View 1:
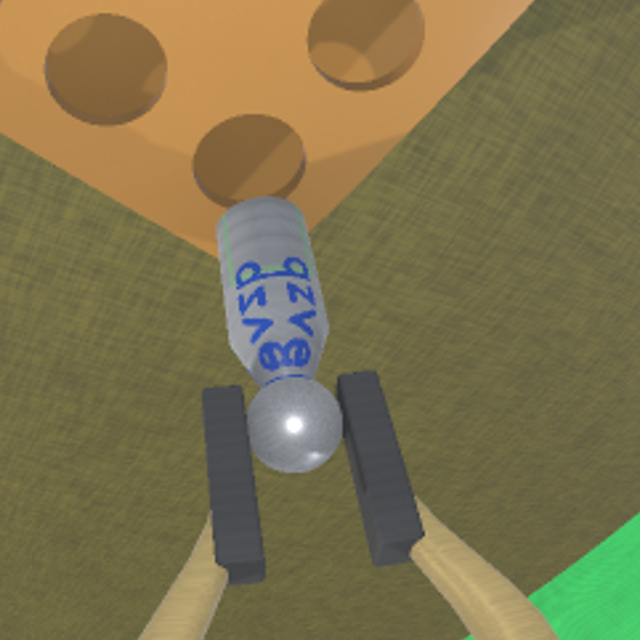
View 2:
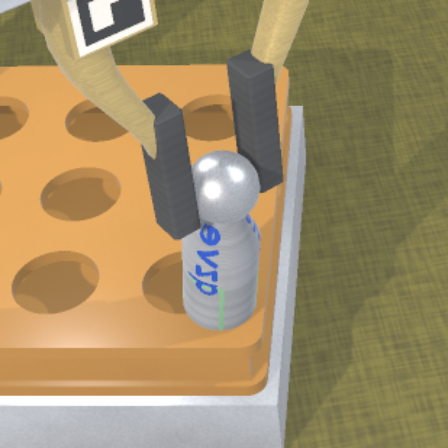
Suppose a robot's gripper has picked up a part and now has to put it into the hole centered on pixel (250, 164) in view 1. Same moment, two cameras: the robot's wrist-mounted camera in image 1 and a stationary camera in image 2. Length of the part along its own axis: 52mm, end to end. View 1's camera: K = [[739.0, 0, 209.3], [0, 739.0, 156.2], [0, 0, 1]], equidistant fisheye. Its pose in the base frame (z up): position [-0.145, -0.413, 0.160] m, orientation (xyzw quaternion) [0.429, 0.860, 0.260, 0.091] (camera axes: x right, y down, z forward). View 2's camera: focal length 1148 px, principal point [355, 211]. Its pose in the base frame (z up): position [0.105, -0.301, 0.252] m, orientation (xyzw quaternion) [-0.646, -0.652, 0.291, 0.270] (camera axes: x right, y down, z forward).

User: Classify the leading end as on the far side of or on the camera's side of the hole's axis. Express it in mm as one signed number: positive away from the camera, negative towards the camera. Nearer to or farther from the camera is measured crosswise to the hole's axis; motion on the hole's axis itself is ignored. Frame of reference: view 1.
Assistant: +13.4
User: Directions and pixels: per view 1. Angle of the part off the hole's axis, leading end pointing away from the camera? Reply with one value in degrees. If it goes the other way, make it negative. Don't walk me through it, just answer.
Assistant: -11
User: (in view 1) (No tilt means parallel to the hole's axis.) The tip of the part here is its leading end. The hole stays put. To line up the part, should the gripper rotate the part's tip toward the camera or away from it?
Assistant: Rotate the tip 11° away from the camera.
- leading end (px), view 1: [260, 226]
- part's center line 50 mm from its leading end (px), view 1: [299, 456]
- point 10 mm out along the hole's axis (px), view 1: [256, 194]
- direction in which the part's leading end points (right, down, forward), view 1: [-0.08, -0.68, 0.73]
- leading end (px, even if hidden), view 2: [219, 300]
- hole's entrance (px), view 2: [185, 281]
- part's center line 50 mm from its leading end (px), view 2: [223, 169]
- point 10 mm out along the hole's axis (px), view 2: [180, 253]
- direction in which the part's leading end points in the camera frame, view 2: [-0.11, 0.62, 0.78]
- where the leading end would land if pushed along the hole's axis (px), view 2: [220, 307]
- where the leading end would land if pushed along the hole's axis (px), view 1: [259, 218]
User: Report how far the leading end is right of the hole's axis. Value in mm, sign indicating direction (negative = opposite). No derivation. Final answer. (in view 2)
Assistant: +7.5
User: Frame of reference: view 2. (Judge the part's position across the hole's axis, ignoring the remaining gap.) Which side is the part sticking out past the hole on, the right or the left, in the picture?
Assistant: right
